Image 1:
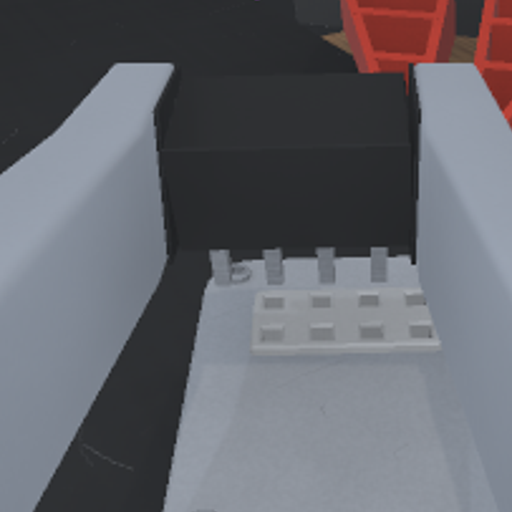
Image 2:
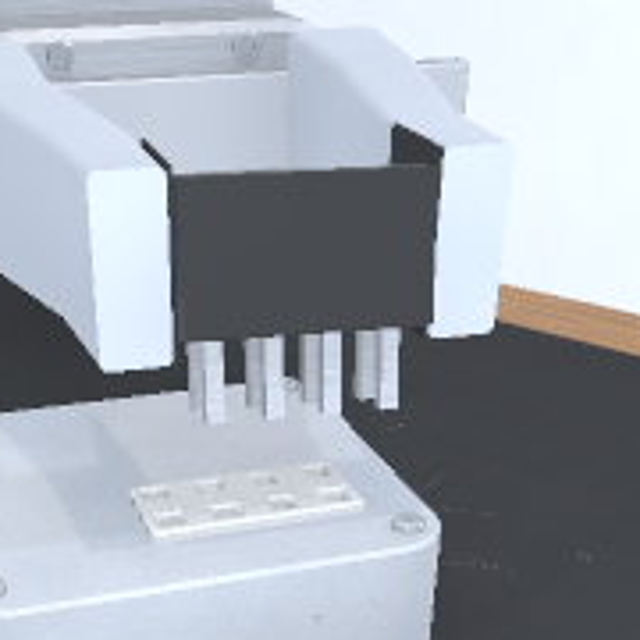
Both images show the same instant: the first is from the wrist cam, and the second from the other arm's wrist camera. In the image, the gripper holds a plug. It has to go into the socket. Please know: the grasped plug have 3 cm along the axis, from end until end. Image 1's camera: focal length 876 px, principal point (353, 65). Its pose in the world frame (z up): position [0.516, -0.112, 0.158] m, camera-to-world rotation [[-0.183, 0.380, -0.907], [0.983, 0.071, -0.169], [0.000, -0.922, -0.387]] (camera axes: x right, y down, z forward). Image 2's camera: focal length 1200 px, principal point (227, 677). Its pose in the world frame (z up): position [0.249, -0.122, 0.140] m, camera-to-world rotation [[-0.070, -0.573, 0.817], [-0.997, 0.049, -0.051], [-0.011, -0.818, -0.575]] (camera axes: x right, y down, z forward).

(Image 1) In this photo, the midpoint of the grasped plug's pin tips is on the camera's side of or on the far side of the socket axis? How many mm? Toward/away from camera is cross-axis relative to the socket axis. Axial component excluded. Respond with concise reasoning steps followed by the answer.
Image 1: leading end at (302, 259), socket at (346, 315)
Image 2: leading end at (292, 409), socket at (245, 493)
Let g be the gap along the axis, d the offset away from image 1's camera, and s the offset to the right in image 1
s ≈ -6.9 mm
In image 1 it looks 8.5 mm out along the axis: 0.78 g + 0.62 d + 0.02 s = 8.5
In image 2 it looks 11.4 mm out along the axis: 0.9 g - 0.42 d - 0.13 s = 11.4
Solving: g = 11.4 mm, d = -0.5 mm
Final answer: 0.5 mm to the camera's side
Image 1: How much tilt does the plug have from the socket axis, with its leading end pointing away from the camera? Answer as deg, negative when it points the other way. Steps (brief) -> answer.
If it were straight, the plug would be seen about 55° from end-on
It's seen about 44° from end-on
Its tail end leans 55 - 44 = 11° towards the camera, so its leading end points away from the camera
Final answer: +11
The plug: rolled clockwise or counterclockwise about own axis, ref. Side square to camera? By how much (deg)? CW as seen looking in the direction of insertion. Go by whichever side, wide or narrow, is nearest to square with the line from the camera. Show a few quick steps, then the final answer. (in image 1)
Across its leading end, its midline runs from (219, 261) to (385, 257)
Square to the camera, that would run from (219, 268) to (385, 250)
So it's rolled about 6° clockwise
Final answer: 6 deg clockwise
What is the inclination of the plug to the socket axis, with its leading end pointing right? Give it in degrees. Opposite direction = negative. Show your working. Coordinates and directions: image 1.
Leading end at (302, 259)
30 mm back along its center line: (289, 108)
If it were straight, that would be at (298, 86)
The difference has a component of 7.7 px left
At about 7.03 px/mm, that's 7.7 / 7.03 = 1.1 mm
Its tail end leans asin(1.1 / 30) = 2° that way, so its leading end points right
Final answer: +2
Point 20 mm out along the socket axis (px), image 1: (345, 210)
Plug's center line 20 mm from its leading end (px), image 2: (290, 254)
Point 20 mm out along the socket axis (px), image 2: (245, 355)
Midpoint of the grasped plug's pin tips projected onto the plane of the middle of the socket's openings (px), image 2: (290, 485)
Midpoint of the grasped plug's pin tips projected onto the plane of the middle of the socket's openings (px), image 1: (304, 317)
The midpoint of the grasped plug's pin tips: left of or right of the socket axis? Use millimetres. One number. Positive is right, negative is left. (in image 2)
+6.3
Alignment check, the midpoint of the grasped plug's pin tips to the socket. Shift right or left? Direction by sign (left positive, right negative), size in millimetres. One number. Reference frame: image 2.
+6.3
